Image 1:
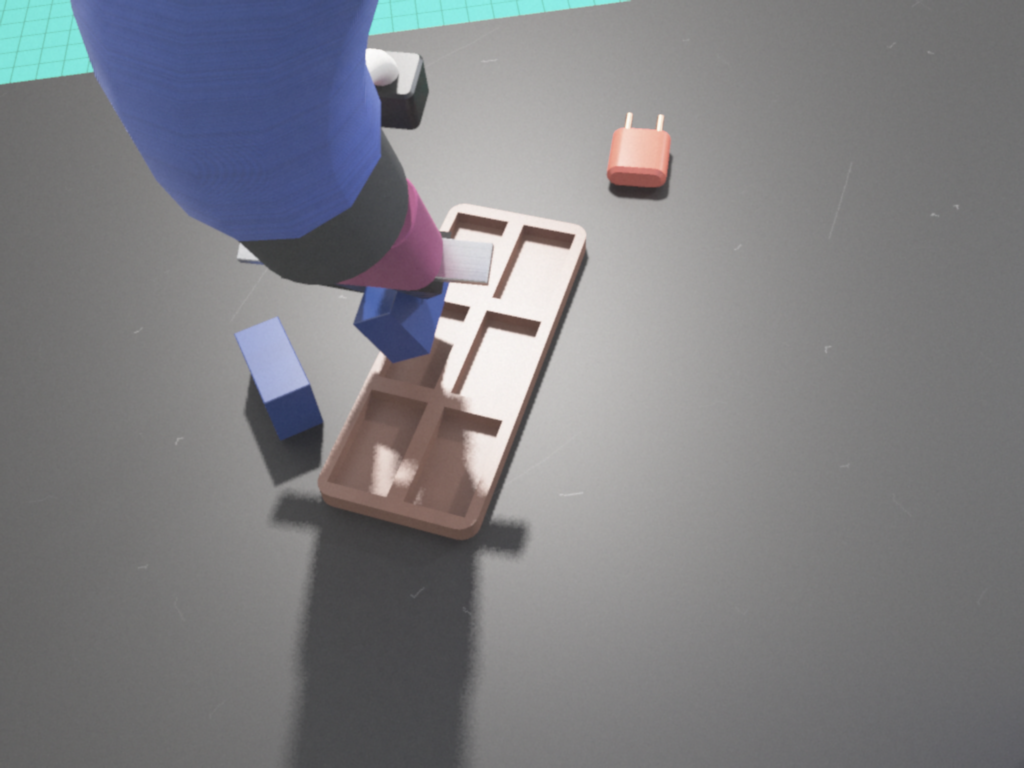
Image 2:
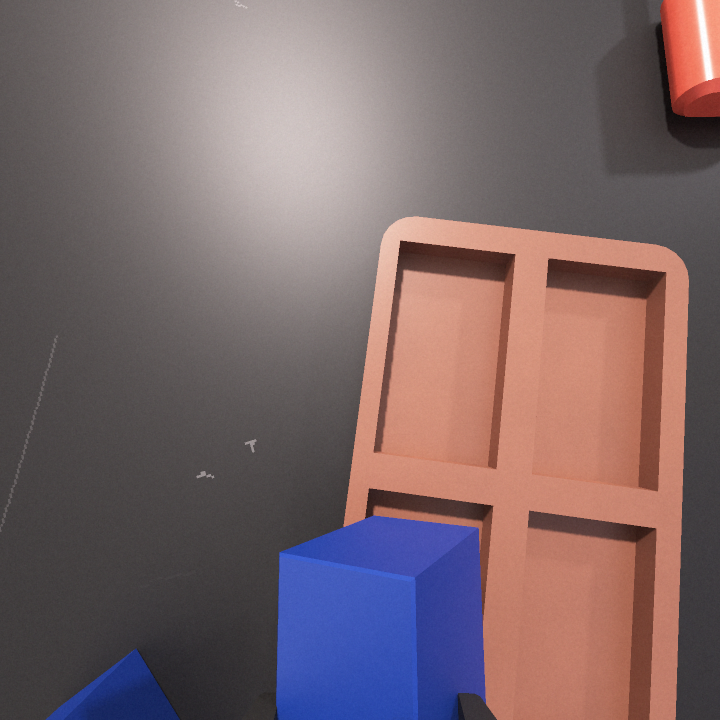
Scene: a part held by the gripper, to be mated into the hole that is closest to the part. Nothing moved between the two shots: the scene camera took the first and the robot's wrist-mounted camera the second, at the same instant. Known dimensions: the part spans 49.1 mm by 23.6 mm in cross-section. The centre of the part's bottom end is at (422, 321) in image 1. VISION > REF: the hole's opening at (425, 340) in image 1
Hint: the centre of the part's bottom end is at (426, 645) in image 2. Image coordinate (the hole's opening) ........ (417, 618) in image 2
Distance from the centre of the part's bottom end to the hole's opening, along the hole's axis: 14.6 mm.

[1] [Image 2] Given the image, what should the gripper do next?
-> Tilt the part's tail end 28 degrees right and 8 degrees away from the camera, pivoting on its leading end. Turn it 8 degrees clockwise, as seen from its tail end. Then guide it straight in.
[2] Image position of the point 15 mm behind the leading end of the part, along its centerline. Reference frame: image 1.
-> (405, 303)
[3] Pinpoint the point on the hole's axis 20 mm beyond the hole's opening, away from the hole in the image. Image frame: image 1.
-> (420, 316)
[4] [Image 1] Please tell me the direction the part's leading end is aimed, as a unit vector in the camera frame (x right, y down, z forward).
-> [0.53, 0.57, 0.63]
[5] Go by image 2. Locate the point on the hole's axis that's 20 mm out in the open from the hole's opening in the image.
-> (429, 664)
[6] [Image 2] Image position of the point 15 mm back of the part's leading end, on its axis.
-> (395, 683)
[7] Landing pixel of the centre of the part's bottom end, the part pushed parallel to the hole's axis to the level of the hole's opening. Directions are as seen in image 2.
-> (418, 614)
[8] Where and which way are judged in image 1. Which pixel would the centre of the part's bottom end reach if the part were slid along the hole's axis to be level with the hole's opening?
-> (426, 339)
